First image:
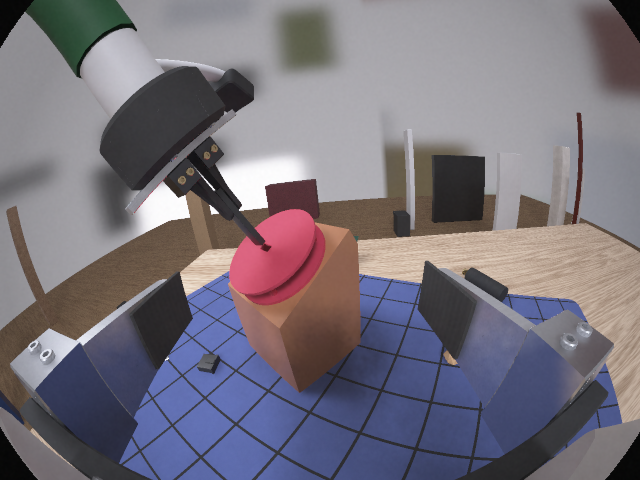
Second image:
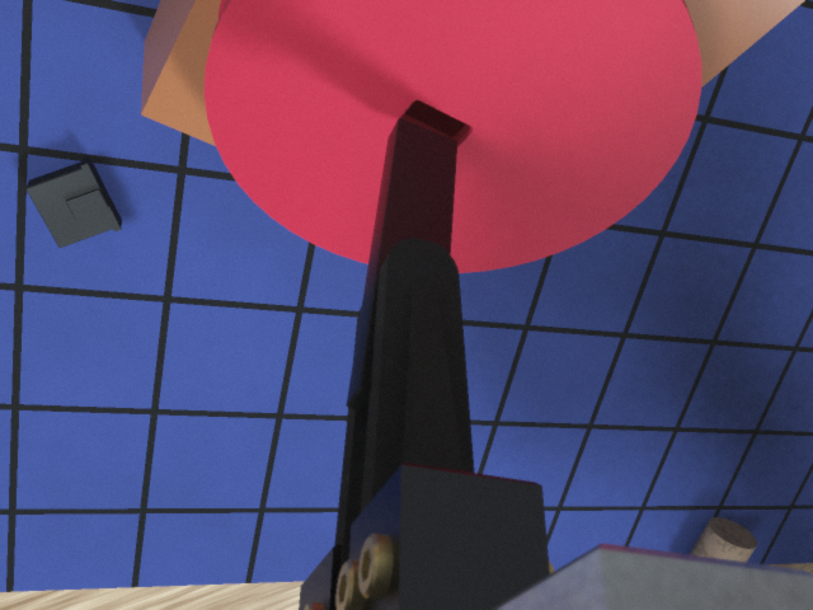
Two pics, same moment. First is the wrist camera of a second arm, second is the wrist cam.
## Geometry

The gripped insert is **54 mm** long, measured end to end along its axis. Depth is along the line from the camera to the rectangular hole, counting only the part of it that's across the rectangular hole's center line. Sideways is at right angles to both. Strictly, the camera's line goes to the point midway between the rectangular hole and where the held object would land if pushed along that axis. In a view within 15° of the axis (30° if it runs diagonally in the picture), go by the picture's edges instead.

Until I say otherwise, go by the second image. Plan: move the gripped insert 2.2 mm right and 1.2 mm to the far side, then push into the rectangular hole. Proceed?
Not yet. Tilt the gripped insert's rear end 4 deg right and 7 deg to the far side, pivoting on its tip. Roll it 8 deg clockwise, as seen from its rear end. Then make that move, and guide it straight in.
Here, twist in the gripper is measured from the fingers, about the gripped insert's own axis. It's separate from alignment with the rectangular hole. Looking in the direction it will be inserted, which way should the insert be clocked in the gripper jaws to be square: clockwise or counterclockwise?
Counterclockwise
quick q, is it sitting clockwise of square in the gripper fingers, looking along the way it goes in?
yes
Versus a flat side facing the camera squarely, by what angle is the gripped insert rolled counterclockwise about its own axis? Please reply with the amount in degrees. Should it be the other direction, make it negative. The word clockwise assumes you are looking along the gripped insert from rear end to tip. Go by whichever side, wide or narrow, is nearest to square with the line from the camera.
-20
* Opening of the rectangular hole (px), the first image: (265, 247)
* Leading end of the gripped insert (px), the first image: (260, 243)
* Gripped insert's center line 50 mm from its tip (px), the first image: (218, 195)
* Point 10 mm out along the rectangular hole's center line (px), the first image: (258, 239)
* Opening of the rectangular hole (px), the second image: (435, 125)
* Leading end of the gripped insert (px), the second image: (422, 139)
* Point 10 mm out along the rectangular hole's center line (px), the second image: (436, 167)
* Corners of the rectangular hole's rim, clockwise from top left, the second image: (416, 100), (472, 128), (453, 148), (398, 122)
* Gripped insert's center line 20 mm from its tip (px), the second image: (413, 221)
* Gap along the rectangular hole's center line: 4.6 mm
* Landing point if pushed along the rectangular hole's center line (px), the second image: (422, 120)
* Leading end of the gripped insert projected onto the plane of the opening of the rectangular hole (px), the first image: (264, 246)
